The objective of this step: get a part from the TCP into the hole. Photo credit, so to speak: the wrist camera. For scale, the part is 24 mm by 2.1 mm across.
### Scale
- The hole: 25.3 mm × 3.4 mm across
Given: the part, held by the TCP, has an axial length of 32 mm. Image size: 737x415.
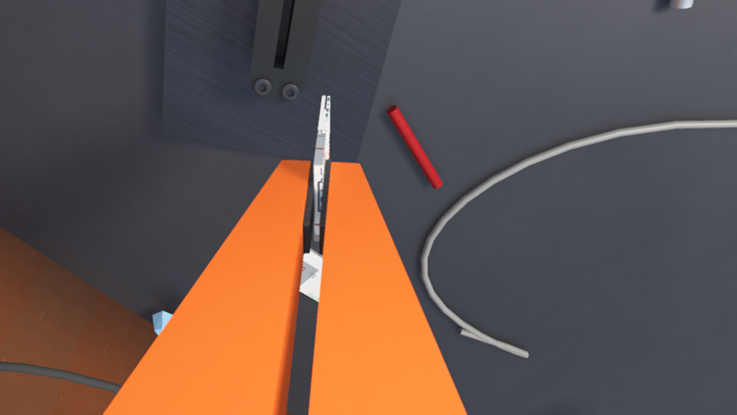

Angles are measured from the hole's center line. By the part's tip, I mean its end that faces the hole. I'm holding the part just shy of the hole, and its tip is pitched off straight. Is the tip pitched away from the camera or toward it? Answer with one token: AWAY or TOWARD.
TOWARD
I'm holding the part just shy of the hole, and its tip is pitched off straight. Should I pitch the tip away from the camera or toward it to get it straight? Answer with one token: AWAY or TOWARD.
AWAY
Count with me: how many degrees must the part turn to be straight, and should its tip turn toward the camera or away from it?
4 degrees, away from the camera.
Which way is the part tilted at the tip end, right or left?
Right
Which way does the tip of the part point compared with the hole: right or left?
Right
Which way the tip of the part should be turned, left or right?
It should be turned to the left.
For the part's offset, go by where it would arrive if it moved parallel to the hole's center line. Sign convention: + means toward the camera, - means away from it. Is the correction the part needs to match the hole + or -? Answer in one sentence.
The correction is +.
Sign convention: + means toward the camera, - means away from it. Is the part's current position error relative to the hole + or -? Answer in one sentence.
The error is -.
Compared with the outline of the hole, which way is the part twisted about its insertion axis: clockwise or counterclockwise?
It's twisted counterclockwise.
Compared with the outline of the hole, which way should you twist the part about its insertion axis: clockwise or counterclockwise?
Twist it clockwise.
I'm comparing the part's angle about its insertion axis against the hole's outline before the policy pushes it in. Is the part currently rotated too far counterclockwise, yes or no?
Yes.
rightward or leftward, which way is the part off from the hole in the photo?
rightward
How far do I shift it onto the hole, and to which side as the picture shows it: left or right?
9.1 mm to the left
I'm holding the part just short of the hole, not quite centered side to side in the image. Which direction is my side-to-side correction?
Leftward.
